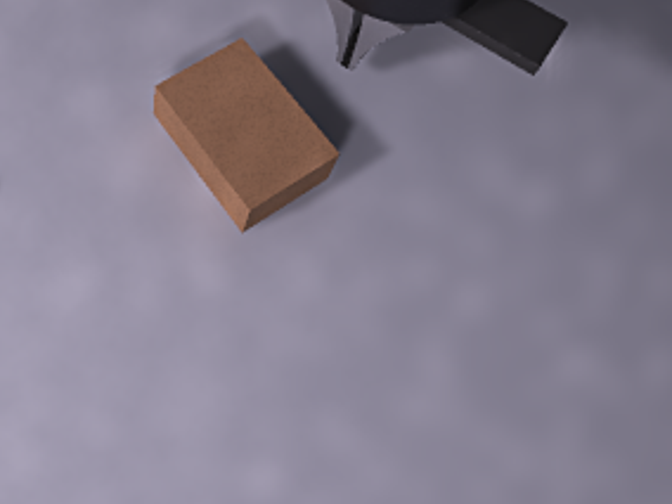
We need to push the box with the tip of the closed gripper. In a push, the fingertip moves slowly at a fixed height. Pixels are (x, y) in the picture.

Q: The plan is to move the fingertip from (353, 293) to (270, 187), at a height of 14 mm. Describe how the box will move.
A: It slides along with almost no turn.
